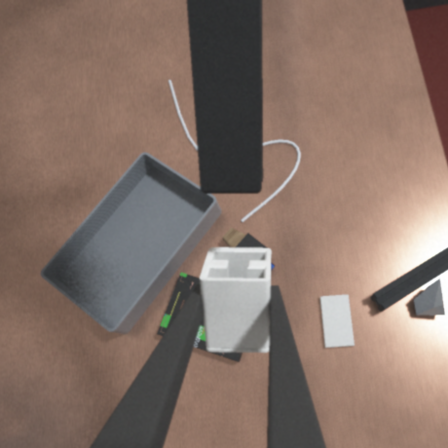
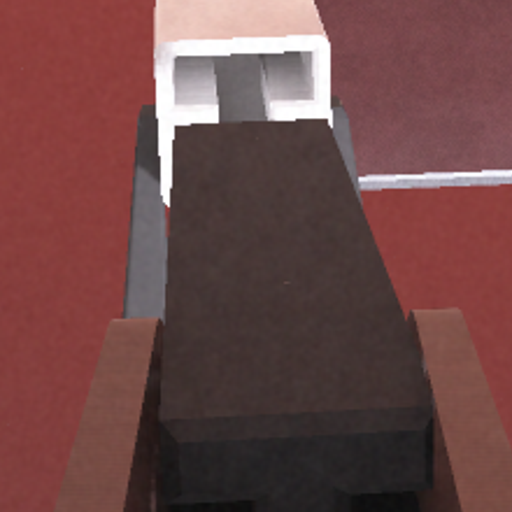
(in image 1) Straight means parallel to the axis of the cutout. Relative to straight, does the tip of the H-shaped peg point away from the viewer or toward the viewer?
toward
